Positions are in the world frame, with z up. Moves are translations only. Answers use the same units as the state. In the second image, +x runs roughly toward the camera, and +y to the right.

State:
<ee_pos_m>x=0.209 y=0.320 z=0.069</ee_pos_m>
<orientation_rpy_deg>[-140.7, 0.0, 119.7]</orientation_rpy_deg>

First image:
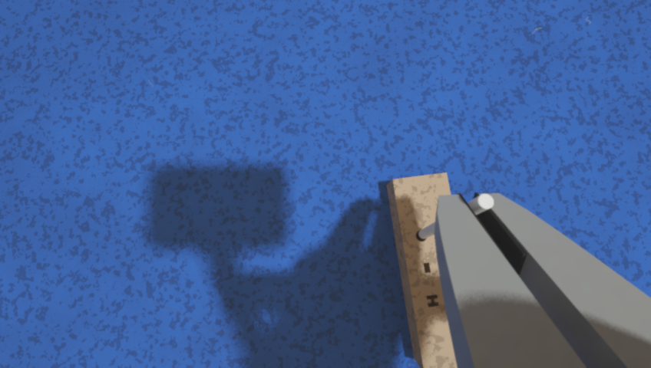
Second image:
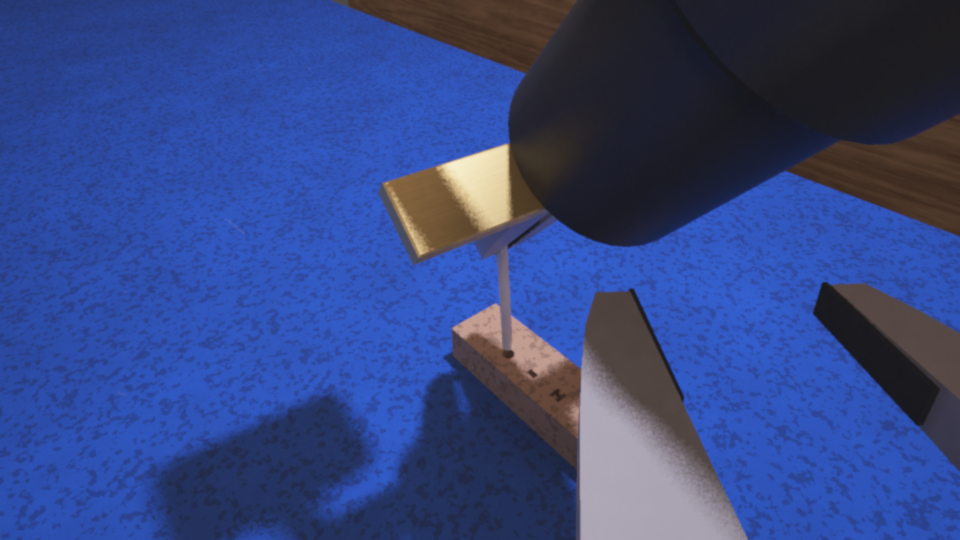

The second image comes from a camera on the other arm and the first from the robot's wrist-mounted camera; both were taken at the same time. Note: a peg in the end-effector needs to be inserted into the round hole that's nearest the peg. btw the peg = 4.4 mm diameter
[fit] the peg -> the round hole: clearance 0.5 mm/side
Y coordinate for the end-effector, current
0.320 m

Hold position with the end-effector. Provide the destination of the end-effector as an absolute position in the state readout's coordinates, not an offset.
x=0.209 y=0.320 z=0.069

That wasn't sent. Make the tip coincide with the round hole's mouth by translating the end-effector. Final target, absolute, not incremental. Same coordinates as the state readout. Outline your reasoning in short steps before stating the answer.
Now at x=0.209 y=0.320 z=0.069
Move by x=0.001 y=0.000 z=-0.003
x: 0.209 + 0.001 = 0.210
y: 0.320 + 0.000 = 0.320
z: 0.069 - 0.003 = 0.066
=> x=0.210 y=0.320 z=0.066
